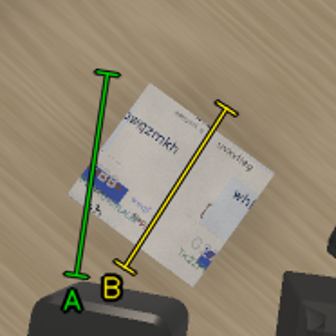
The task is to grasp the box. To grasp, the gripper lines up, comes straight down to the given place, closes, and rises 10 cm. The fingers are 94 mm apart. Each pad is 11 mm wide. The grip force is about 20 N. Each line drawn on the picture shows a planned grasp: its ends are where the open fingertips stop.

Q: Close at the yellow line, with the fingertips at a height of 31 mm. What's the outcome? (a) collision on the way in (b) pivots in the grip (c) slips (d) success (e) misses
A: d
